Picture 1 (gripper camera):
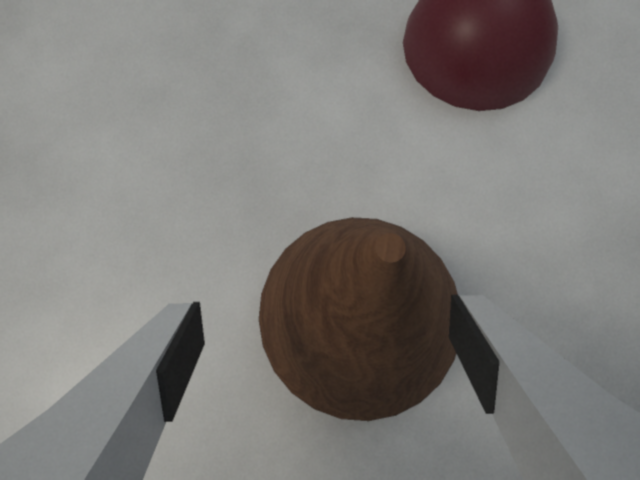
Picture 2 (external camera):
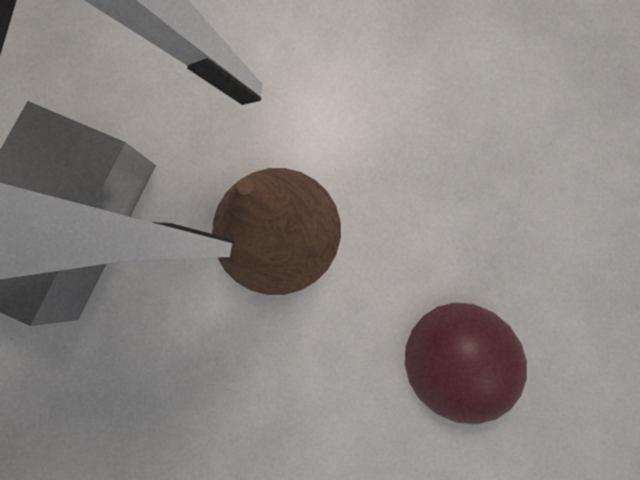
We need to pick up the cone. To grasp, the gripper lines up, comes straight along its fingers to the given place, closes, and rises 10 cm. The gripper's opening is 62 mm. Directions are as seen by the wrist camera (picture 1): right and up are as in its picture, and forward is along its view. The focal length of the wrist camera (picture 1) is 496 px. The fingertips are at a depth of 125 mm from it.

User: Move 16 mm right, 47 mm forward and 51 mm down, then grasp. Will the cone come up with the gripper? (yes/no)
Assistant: no
